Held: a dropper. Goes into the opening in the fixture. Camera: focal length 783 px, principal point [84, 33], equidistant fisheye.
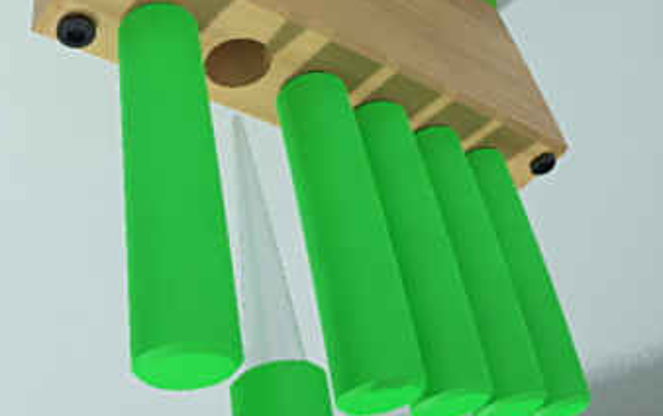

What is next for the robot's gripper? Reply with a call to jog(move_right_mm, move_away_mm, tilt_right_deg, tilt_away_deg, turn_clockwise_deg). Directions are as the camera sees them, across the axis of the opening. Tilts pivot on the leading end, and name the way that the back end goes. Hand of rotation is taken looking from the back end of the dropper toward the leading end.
jog(2.0, -5.0, 0, 0, 0)

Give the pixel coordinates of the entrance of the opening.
[238, 63]

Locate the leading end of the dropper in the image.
[236, 117]

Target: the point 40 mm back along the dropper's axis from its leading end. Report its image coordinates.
[270, 331]

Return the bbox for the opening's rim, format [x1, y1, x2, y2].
[203, 38, 272, 87]

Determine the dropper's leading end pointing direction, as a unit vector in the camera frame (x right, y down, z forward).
[0.00, -0.67, 0.74]

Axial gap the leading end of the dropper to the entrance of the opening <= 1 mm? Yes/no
No

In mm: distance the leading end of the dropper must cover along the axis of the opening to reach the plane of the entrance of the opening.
7.6 mm

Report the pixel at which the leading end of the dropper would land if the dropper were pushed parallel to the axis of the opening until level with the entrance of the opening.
[230, 85]

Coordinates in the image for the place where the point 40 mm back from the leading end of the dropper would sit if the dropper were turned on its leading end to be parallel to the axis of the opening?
[270, 331]
